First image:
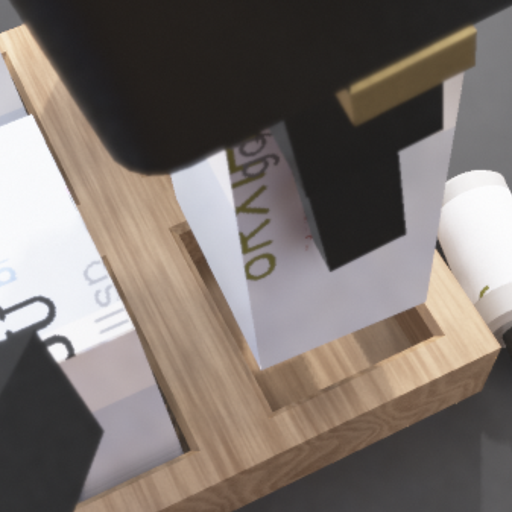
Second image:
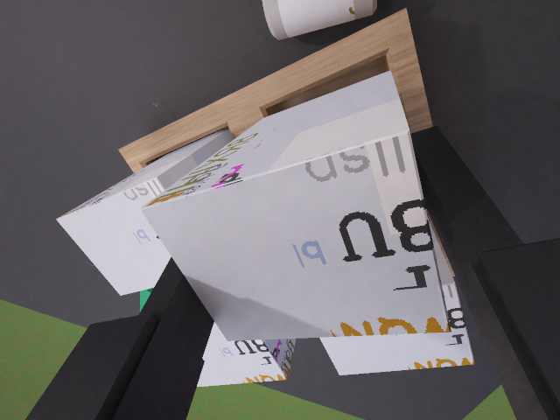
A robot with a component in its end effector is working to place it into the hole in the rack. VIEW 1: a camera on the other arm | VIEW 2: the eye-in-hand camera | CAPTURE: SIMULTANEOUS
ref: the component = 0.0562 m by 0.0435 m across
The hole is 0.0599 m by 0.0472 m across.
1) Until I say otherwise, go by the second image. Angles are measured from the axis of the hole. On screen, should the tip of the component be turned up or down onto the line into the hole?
down

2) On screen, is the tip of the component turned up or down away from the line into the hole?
up

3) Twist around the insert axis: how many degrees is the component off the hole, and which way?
2°, clockwise

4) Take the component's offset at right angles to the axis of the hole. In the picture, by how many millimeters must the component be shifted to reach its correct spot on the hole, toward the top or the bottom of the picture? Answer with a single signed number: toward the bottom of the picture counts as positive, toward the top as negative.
-1.4 mm

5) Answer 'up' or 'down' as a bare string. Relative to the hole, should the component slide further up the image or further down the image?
up

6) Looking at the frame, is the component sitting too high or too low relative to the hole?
Too low

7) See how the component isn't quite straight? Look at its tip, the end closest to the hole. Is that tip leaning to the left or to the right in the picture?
Right

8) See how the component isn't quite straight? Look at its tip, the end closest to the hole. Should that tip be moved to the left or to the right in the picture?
Left
